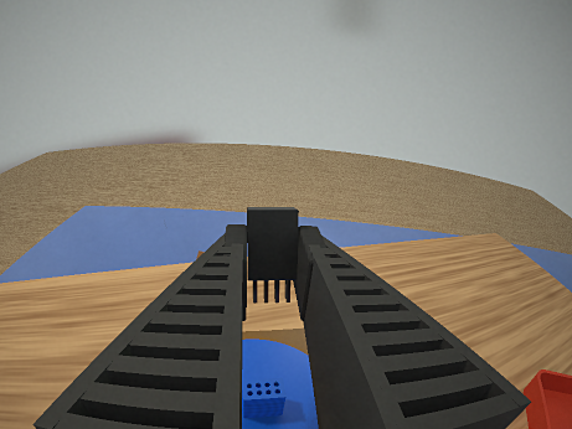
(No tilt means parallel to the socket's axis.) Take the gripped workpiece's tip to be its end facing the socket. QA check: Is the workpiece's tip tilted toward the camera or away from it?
The tip is tilted 17° toward the camera.
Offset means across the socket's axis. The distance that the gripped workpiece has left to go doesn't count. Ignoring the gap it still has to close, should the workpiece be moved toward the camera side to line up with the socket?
Yes
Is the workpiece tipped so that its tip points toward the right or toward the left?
Its tip points toward the right.
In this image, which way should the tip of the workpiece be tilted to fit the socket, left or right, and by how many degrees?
Left, 3 degrees
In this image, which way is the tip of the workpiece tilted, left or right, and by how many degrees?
Right, 3 degrees
